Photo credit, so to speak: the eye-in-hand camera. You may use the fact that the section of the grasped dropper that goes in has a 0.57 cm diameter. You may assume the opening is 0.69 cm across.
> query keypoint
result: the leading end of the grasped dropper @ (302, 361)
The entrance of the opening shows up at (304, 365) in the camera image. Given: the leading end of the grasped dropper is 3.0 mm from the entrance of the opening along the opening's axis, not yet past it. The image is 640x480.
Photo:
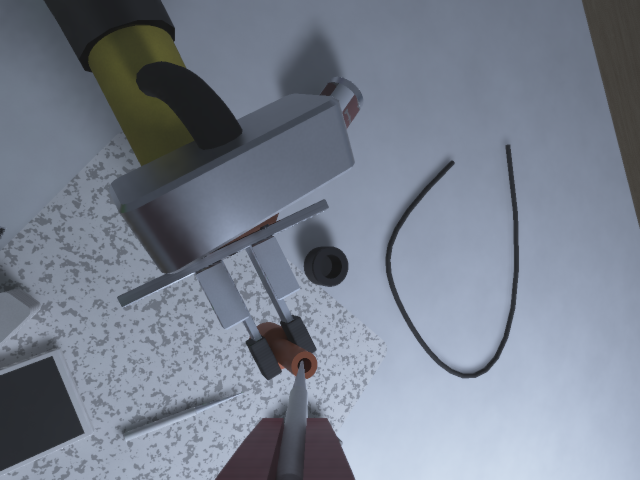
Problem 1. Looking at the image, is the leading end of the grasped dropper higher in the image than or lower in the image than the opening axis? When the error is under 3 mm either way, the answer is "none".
none
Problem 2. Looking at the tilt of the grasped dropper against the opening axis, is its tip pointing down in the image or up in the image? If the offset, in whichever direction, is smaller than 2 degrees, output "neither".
up
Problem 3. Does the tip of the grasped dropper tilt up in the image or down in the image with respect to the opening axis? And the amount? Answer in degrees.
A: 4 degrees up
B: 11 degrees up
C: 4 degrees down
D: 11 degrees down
A
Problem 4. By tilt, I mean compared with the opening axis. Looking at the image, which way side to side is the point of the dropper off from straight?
Right
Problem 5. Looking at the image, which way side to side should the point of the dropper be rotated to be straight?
Left
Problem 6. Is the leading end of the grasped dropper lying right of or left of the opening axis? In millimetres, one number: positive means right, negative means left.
-2
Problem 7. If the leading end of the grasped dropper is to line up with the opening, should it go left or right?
right
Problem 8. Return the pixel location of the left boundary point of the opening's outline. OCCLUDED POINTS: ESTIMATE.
(297, 366)
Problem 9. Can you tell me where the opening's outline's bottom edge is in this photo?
(304, 372)
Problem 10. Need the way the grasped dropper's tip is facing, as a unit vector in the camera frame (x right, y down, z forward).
[0.00, 0.00, 1.00]
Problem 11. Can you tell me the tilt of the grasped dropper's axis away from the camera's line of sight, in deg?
16 degrees
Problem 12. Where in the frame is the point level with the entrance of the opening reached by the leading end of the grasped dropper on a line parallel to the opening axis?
(300, 360)
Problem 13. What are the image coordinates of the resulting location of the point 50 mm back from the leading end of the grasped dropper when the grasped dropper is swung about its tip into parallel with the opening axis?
(348, 391)
